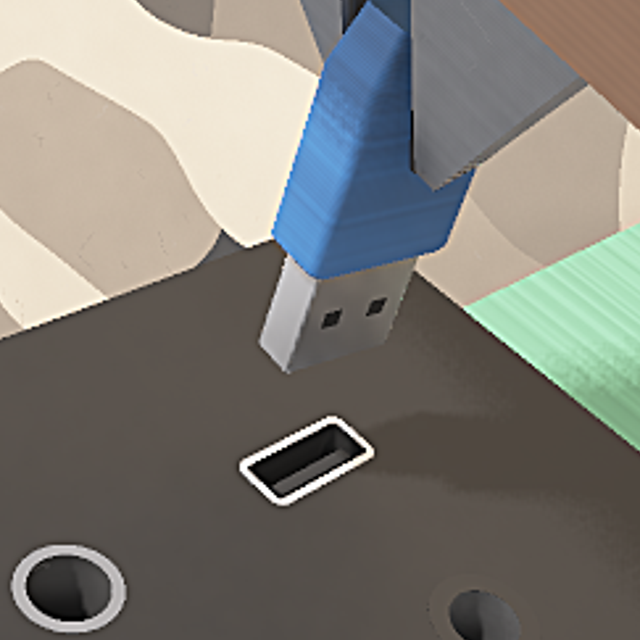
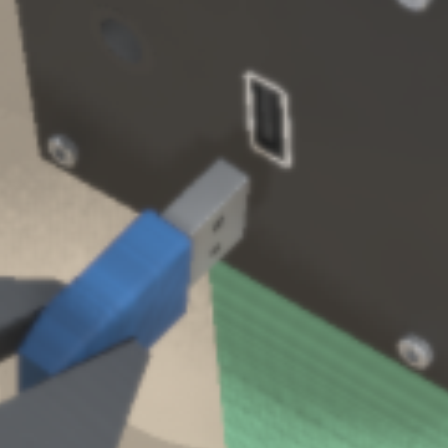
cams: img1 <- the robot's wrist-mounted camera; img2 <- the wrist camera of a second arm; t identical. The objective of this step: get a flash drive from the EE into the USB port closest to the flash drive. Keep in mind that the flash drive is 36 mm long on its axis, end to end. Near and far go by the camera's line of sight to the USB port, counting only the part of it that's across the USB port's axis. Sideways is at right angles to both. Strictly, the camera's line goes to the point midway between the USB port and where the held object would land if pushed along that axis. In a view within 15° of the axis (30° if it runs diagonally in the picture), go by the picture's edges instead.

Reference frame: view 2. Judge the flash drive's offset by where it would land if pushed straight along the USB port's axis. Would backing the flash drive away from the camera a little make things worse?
No

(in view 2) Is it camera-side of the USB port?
Yes.

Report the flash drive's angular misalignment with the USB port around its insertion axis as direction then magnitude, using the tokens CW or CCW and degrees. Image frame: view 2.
CW 8

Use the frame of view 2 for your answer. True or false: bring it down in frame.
False
